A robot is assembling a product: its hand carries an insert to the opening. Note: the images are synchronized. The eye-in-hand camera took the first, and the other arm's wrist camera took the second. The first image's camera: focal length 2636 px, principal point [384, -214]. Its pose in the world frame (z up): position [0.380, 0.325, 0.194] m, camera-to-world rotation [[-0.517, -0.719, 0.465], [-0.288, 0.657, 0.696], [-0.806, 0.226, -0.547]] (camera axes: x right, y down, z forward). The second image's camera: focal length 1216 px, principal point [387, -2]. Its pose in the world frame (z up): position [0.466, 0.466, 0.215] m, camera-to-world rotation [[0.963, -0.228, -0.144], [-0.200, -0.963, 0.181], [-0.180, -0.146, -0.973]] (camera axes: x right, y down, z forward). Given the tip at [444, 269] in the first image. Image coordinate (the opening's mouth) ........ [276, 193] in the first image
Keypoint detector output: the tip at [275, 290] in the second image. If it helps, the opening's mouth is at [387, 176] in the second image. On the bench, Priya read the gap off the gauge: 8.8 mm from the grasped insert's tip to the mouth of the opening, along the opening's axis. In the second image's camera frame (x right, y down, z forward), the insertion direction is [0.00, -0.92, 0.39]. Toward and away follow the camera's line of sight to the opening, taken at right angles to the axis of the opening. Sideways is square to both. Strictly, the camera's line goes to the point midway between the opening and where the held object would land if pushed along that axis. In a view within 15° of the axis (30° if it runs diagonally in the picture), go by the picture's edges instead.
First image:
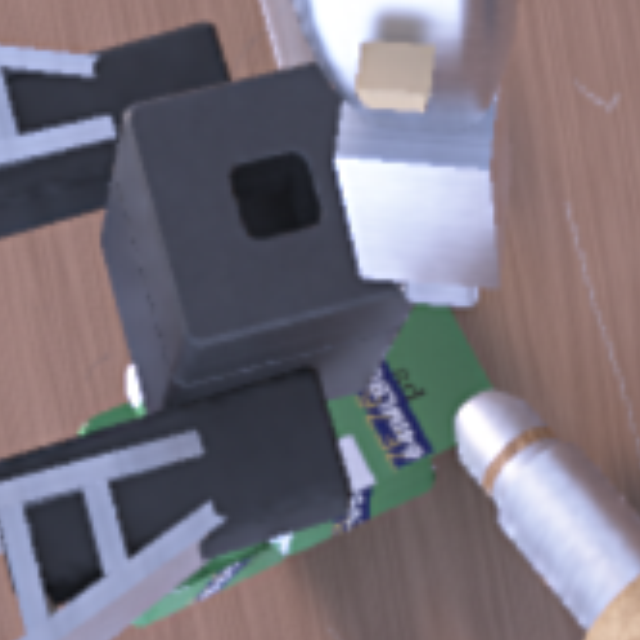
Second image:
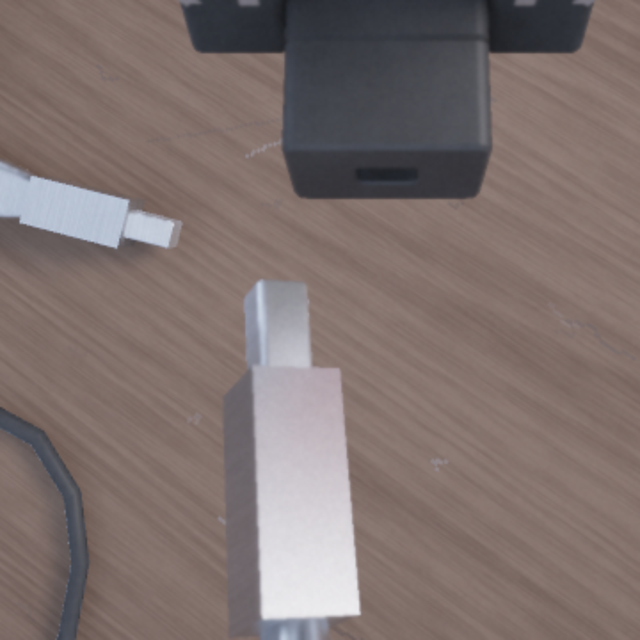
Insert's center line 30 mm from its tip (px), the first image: [417, 79]
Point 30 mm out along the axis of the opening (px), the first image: [339, 22]
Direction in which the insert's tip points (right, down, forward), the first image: [0.07, 0.50, 0.86]
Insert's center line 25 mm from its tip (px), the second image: [291, 590]
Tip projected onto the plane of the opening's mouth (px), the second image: [278, 195]
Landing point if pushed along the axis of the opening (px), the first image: [420, 309]
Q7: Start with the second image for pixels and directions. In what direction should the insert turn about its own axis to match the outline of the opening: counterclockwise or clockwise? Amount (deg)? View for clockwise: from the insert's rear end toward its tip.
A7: Counterclockwise, 24°
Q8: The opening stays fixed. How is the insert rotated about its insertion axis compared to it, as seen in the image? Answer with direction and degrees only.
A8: clockwise 24 degrees
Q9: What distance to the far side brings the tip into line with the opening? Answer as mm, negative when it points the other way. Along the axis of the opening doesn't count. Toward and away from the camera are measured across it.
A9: -7.7
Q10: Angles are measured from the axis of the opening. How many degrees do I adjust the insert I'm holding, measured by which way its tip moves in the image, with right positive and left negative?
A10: 5°
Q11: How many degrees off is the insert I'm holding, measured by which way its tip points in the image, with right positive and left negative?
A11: -5°
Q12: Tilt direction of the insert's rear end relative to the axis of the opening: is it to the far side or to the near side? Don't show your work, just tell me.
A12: Near side
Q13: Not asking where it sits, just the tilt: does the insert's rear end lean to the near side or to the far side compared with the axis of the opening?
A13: Near side
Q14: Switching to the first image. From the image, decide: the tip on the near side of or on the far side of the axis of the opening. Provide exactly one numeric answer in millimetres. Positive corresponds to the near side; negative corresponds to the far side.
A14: 2.9
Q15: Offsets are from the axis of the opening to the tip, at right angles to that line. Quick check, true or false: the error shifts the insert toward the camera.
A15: True
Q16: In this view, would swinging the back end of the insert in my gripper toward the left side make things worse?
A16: Yes
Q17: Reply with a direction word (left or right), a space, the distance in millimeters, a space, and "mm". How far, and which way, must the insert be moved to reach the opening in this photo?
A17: left 12.1 mm
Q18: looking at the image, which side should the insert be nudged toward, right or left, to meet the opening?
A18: left
